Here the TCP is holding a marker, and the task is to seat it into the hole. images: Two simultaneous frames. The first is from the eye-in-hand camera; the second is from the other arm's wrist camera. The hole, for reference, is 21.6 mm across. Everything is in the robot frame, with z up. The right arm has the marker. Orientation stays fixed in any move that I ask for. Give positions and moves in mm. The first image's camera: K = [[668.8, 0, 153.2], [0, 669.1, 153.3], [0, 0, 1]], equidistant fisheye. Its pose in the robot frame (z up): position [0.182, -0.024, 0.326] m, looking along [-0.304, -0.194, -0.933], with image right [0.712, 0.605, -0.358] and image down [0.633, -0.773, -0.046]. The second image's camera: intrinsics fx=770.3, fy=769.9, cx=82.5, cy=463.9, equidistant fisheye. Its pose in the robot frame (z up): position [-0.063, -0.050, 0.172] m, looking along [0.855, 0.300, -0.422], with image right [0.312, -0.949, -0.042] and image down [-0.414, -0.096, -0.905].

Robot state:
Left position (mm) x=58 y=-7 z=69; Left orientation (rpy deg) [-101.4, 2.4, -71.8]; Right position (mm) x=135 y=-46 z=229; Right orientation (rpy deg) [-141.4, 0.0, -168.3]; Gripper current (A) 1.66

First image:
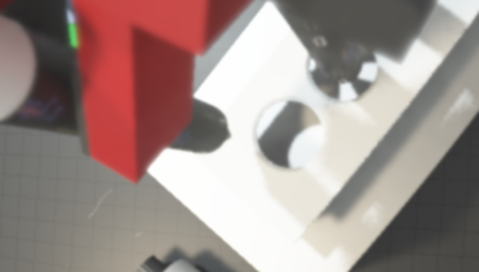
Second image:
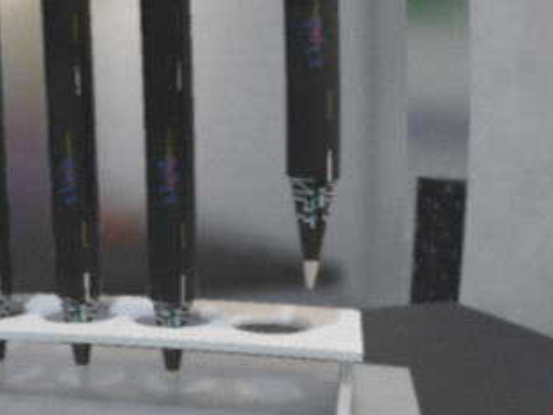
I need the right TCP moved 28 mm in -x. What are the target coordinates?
x=107 y=-46 z=229
